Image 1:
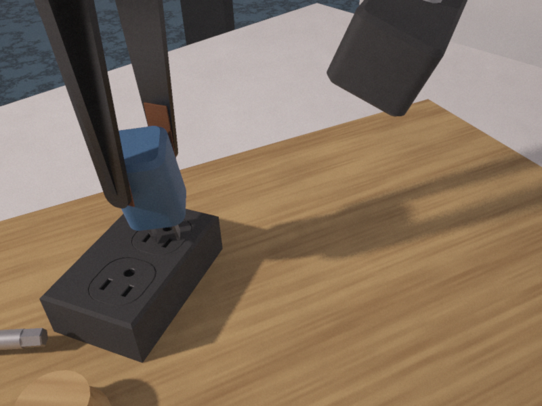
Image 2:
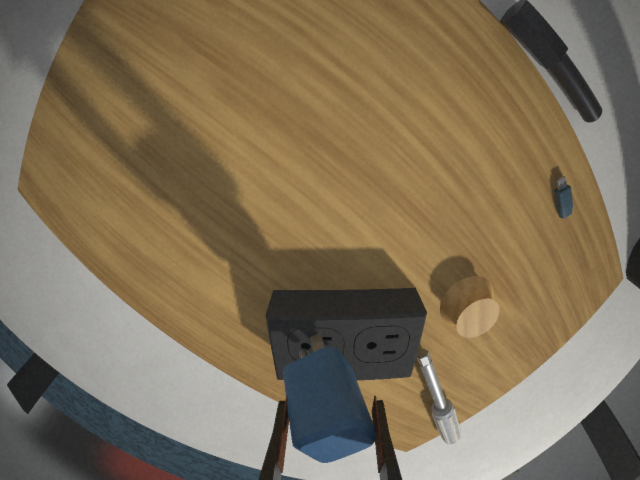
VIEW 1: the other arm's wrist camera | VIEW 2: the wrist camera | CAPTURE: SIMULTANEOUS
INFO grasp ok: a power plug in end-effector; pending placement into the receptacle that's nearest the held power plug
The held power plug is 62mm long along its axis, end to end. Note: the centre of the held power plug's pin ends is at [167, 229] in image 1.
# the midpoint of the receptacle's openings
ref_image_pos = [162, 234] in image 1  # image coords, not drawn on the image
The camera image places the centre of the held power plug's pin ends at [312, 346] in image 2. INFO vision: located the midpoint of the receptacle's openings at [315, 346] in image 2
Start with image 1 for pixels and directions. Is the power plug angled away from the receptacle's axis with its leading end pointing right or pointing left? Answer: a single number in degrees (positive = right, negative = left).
6.9
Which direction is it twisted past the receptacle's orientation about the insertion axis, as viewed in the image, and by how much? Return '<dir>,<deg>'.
counterclockwise,25.9
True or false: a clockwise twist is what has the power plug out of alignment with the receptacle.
False
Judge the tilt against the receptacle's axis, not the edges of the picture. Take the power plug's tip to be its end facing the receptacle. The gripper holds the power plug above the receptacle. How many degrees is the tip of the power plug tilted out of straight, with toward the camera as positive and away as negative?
-9.9°
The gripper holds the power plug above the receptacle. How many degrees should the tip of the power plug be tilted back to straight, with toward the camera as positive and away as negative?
+9.9°
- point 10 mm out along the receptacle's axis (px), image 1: [159, 220]
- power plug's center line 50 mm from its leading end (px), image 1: [141, 164]
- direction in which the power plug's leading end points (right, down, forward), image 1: [0.10, 0.65, 0.75]
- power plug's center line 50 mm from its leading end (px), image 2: [331, 423]
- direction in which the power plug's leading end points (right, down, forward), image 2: [-0.18, -0.37, 0.91]
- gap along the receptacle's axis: 3.1 mm
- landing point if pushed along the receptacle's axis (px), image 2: [312, 342]
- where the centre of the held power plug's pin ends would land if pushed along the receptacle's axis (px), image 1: [168, 233]
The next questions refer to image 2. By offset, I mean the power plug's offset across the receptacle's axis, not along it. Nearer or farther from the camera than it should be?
nearer
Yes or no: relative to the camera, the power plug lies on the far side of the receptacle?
No
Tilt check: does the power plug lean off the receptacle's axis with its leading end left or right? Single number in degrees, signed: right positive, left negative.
-11.9
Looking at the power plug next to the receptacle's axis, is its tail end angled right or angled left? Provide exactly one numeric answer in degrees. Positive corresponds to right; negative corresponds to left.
11.9
